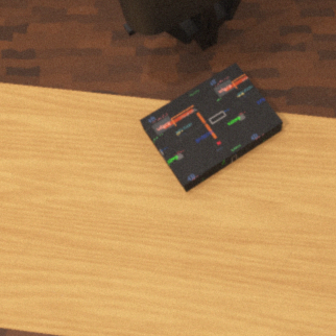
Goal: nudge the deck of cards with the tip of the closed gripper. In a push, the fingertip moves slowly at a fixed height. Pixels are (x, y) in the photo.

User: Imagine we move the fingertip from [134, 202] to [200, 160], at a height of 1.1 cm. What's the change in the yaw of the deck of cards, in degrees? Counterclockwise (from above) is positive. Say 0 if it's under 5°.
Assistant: 11
